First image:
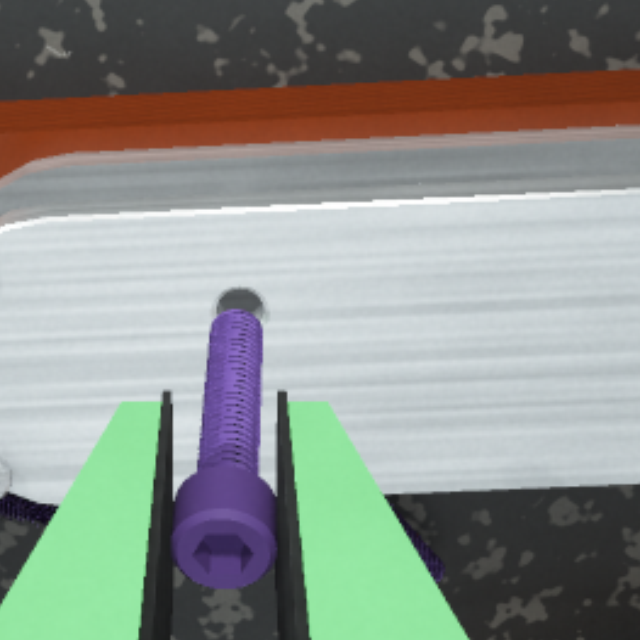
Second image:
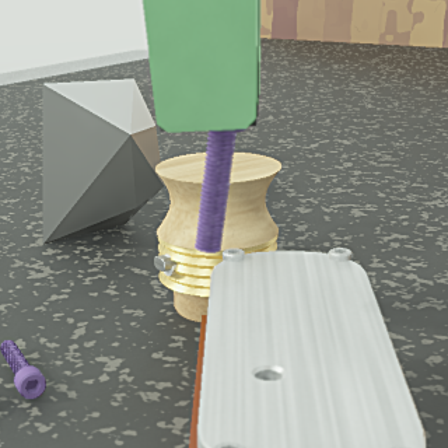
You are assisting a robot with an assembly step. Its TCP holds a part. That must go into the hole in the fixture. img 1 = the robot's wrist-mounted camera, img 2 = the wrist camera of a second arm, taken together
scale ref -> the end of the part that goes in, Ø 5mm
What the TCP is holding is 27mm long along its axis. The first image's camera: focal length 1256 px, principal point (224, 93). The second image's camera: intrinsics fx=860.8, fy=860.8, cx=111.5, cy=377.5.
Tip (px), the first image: (236, 330)
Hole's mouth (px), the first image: (240, 312)
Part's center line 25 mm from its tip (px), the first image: (224, 534)
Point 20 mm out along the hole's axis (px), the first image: (240, 411)
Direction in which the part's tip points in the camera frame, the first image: [0.04, -0.43, 0.90]
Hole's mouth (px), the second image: (268, 373)
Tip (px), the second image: (207, 248)
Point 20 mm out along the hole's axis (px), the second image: (272, 275)
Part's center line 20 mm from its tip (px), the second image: (221, 139)
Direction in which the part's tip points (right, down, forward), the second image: [-0.06, 0.86, 0.51]
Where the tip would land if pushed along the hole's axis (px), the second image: (207, 371)
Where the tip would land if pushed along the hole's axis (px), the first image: (237, 217)
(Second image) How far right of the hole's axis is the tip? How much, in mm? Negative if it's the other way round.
-12
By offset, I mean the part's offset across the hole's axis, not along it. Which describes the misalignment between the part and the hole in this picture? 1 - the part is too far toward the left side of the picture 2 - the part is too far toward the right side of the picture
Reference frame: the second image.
1
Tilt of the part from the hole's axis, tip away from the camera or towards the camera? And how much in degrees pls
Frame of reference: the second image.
Away, 2°
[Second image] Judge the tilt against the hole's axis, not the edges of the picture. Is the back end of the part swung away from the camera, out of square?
No
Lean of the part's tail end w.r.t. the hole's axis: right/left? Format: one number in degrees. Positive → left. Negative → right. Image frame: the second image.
-7
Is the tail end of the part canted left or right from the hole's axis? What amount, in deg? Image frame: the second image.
Right, 7°
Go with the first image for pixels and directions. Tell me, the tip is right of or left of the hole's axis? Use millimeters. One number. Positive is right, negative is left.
0
